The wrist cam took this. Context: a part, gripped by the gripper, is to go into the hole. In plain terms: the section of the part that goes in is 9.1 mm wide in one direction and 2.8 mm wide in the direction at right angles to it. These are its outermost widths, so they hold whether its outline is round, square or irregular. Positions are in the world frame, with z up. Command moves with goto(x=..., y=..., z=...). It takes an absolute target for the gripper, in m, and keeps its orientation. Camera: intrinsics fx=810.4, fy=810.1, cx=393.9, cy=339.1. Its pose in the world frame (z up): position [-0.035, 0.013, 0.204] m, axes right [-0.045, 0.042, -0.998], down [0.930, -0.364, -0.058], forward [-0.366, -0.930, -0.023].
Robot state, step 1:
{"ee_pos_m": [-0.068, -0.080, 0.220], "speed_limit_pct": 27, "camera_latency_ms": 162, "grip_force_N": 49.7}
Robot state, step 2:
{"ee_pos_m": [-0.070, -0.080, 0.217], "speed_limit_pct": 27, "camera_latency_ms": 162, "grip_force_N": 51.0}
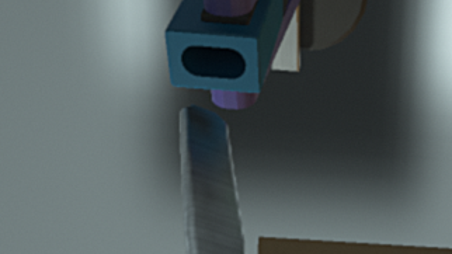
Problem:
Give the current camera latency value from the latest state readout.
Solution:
162 ms
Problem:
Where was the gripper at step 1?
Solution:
[-0.068, -0.080, 0.220]
